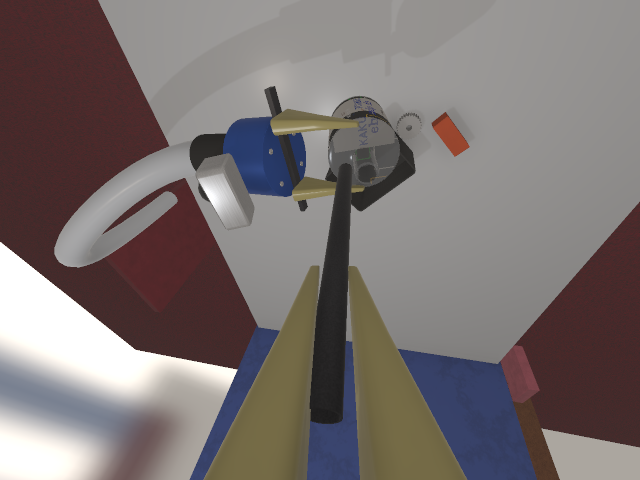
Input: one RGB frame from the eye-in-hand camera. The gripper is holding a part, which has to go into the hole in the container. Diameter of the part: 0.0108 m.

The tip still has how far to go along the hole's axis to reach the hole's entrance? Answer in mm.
3 mm

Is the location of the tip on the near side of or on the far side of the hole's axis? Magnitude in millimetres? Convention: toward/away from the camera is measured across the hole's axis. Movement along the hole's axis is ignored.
near side, 9 mm

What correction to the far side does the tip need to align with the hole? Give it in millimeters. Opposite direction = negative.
+9

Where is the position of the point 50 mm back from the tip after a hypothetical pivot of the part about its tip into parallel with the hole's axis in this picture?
(348, 205)

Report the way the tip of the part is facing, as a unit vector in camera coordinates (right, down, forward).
[0.10, -0.59, 0.80]

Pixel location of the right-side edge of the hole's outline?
(377, 172)

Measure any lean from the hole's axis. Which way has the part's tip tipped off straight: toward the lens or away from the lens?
Away from the lens, by 6°.

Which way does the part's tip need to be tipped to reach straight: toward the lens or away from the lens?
Toward the lens, by 6°.

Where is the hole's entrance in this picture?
(367, 173)

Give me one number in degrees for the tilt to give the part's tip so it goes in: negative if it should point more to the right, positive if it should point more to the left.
+3°

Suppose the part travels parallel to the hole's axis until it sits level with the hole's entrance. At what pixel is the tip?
(345, 167)

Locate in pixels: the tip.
(345, 169)
